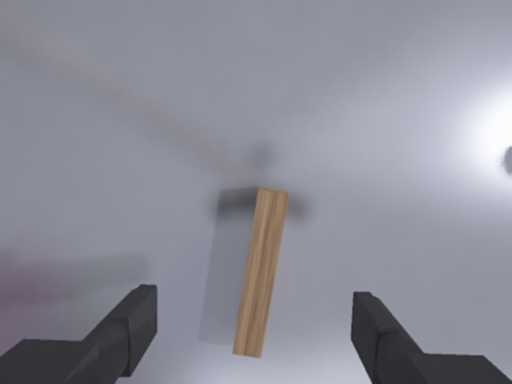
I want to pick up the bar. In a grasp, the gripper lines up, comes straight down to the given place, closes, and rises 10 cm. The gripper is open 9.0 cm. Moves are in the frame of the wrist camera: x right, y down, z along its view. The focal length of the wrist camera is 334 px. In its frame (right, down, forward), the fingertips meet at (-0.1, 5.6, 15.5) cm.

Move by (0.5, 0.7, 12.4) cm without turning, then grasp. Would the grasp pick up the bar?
Yes

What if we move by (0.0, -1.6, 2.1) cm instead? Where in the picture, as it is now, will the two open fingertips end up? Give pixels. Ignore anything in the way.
(169, 266) and (340, 271)

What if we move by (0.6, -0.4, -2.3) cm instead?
(154, 318) and (381, 326)
